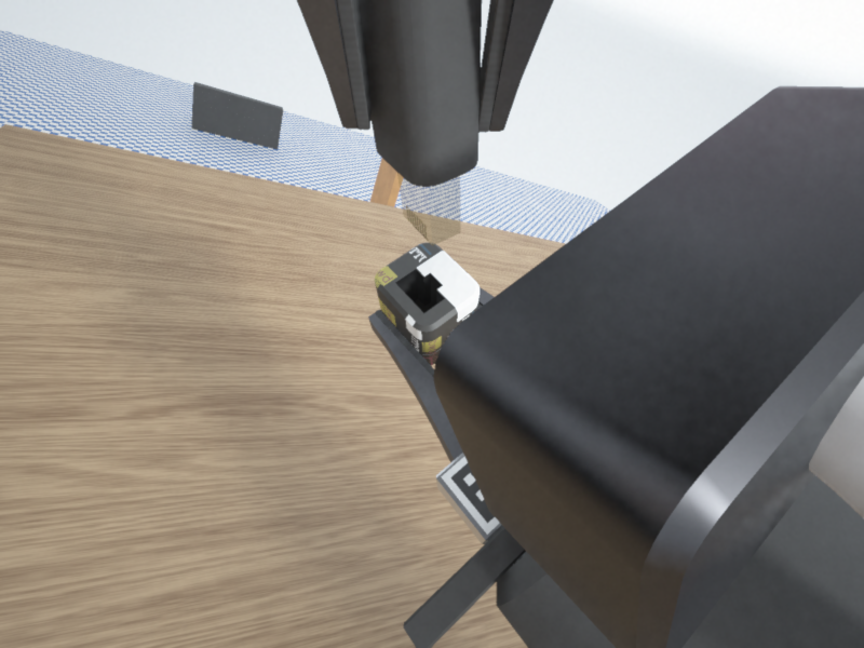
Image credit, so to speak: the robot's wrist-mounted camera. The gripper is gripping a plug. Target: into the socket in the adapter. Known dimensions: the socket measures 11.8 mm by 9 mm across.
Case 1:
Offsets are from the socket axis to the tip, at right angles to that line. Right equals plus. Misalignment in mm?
3.1 mm
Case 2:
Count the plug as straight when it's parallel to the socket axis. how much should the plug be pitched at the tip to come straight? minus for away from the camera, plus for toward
-10°
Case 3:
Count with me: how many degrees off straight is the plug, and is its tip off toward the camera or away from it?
10 degrees, toward the camera.
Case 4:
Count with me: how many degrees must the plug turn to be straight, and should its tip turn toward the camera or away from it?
10 degrees, away from the camera.
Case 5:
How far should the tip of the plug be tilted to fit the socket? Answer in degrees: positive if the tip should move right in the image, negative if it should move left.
-3°
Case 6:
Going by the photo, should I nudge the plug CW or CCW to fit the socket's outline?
Nudge it 8° CCW.
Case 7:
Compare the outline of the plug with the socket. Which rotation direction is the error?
Clockwise
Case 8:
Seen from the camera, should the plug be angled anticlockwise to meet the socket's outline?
Yes
